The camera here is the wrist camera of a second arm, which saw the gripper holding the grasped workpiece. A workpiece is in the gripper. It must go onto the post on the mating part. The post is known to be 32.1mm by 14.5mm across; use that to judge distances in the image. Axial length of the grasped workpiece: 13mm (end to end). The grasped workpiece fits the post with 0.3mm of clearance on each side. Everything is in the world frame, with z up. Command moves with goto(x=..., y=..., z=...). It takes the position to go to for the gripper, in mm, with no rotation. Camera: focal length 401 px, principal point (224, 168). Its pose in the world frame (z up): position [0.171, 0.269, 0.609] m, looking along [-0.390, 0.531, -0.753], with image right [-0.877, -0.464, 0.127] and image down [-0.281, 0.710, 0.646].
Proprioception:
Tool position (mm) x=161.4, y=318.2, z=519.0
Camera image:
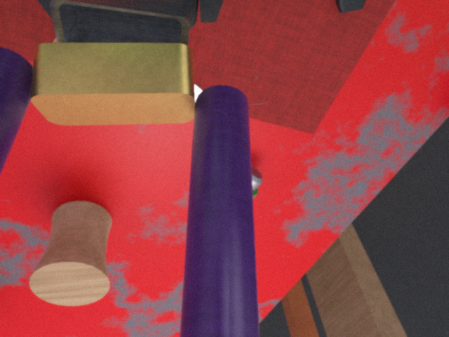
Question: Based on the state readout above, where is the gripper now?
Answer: x=161.4, y=318.2, z=519.0
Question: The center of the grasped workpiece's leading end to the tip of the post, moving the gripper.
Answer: goto(x=162.8, y=312.4, z=515.8)
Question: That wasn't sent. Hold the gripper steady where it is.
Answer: goto(x=161.4, y=318.2, z=519.0)
